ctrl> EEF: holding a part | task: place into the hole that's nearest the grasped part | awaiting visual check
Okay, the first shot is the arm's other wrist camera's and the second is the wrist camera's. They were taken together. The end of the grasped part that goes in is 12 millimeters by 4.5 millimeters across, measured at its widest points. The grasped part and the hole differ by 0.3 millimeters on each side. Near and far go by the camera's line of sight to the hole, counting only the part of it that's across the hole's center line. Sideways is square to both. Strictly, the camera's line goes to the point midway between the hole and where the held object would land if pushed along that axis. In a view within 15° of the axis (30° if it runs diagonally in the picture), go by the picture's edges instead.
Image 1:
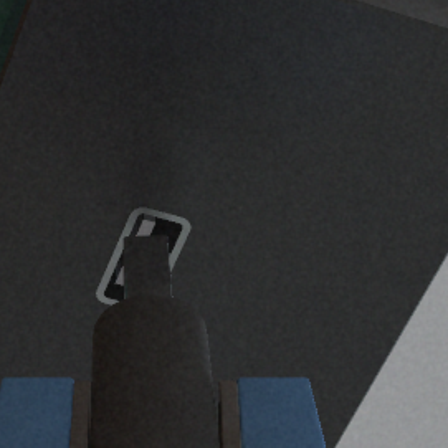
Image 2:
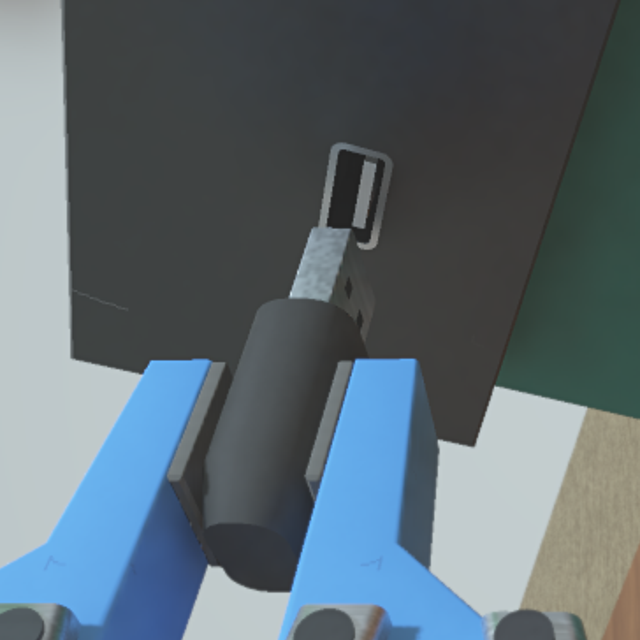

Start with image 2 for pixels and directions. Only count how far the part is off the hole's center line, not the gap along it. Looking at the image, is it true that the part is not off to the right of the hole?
No

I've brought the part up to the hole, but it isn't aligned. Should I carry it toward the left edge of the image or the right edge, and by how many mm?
The left edge, 1.2 mm

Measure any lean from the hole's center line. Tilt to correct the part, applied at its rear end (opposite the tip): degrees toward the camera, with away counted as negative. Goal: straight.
7°

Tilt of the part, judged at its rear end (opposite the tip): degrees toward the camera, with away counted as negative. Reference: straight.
-7°

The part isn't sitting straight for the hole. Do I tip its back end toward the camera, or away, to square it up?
Toward

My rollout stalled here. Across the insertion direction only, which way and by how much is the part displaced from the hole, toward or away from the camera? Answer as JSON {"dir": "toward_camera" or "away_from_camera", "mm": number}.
{"dir": "away_from_camera", "mm": 3.6}

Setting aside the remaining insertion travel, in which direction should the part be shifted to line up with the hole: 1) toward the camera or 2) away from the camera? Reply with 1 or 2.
1

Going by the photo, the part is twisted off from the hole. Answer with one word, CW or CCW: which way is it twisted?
CCW
